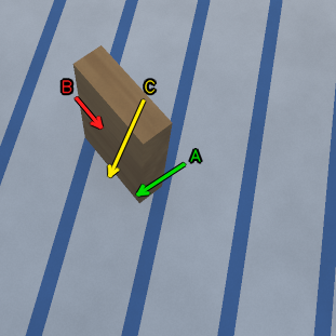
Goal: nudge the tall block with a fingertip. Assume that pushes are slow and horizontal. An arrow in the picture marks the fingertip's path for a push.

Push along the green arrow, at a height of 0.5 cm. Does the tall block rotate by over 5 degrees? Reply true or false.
true
